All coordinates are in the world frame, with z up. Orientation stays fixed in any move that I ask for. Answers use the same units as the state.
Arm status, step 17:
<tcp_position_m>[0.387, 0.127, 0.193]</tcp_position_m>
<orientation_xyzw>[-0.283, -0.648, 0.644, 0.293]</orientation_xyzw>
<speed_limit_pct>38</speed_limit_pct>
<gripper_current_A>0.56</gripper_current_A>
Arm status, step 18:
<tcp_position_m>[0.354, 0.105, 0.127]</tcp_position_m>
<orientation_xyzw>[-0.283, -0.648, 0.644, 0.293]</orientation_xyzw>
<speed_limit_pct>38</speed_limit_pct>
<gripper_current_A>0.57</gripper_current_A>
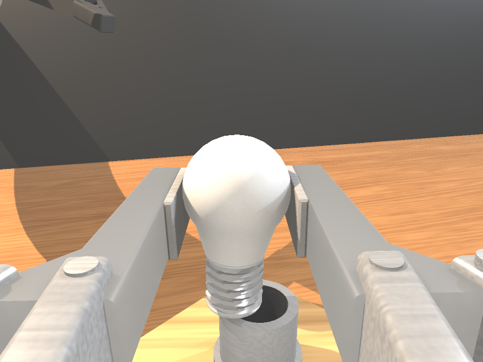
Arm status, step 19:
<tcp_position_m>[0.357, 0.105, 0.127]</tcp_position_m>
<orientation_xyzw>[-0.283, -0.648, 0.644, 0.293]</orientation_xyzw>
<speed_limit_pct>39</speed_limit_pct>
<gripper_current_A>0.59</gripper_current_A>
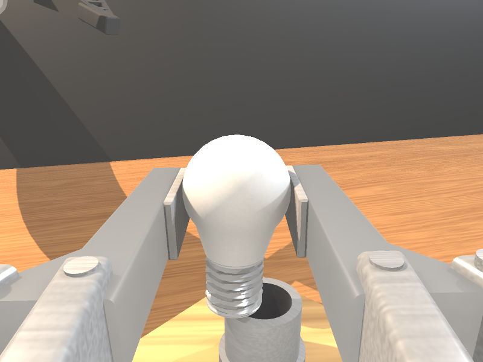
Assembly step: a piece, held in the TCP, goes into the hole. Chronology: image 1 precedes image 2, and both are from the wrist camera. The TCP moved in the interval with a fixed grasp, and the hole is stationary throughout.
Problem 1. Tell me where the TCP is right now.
[0.357, 0.105, 0.127]
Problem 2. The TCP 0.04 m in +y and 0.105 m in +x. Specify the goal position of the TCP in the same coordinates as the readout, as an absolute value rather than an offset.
[0.462, 0.145, 0.127]
